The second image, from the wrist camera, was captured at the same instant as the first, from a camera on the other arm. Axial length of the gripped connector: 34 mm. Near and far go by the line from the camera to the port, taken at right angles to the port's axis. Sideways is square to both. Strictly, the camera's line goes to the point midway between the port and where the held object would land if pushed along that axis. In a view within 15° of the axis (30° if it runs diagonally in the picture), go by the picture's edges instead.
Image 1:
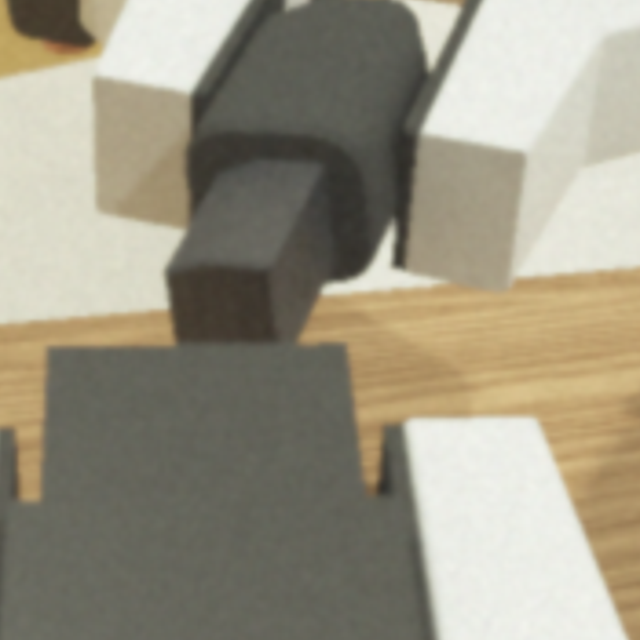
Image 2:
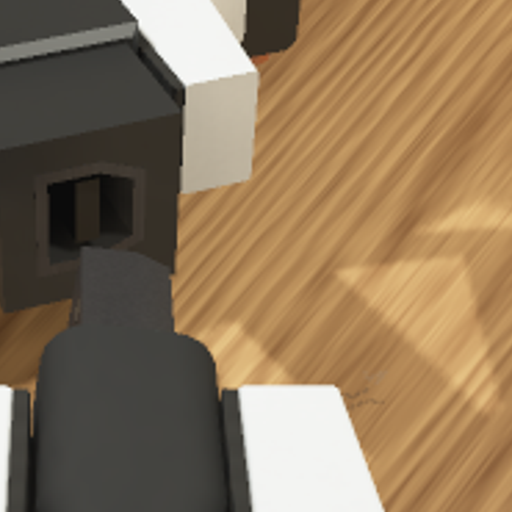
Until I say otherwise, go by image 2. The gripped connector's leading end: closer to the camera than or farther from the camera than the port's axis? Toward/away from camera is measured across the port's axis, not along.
closer

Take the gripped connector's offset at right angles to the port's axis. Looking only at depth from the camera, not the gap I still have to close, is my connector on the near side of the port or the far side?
It's on the near side.

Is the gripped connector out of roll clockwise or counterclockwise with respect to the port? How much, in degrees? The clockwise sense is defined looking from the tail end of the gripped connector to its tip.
8.1° clockwise

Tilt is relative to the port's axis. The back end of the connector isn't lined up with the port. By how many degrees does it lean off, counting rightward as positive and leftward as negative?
-18.2°

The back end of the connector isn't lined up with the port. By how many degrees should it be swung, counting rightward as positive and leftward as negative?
+18.2°

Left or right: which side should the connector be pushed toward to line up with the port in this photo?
right

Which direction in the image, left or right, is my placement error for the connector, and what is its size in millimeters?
Left, 1.3 mm

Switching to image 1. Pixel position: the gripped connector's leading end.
(221, 314)

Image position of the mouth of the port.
(194, 458)

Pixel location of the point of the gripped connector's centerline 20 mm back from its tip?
(311, 145)

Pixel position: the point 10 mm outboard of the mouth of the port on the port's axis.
(190, 349)

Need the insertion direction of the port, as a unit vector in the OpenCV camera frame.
[-0.02, 0.68, -0.74]

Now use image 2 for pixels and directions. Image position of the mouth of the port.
(90, 216)

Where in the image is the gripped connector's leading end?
(119, 288)

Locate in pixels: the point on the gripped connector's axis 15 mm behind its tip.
(123, 414)

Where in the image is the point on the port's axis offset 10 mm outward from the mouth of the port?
(132, 280)

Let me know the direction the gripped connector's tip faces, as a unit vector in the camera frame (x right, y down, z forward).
[0.05, -0.65, 0.76]

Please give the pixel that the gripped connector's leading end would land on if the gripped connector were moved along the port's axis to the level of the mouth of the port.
(69, 209)

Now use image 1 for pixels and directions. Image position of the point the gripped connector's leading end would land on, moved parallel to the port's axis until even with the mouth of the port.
(229, 443)
